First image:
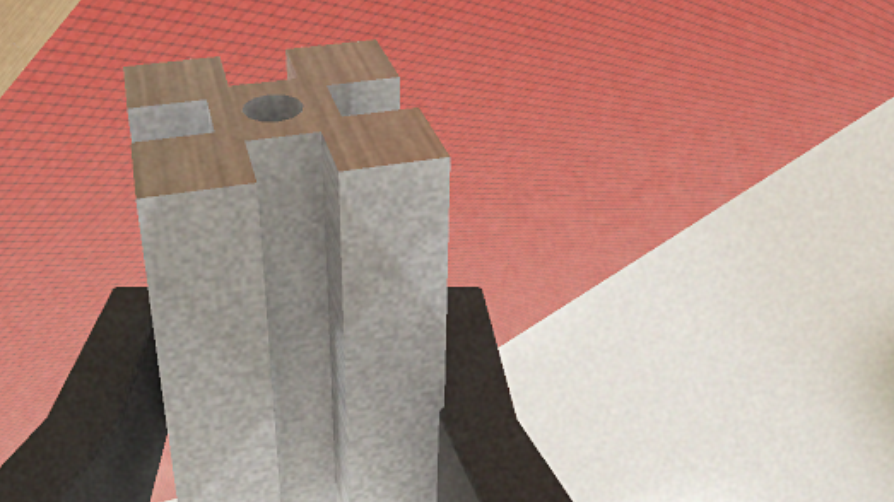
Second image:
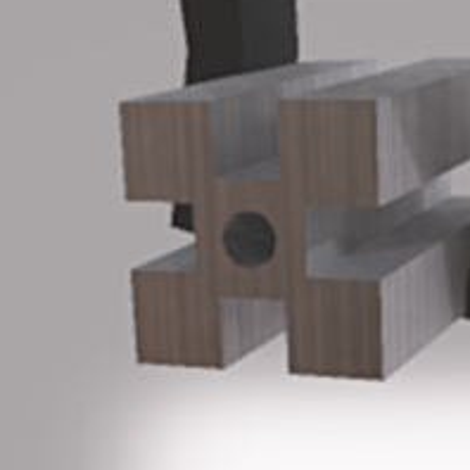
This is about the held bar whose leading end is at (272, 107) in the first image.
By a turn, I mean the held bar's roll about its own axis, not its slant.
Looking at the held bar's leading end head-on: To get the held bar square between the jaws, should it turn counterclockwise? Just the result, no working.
No

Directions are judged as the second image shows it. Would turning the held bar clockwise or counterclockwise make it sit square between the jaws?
Clockwise

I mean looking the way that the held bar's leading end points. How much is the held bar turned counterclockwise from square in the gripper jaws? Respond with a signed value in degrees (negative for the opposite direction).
-14.5
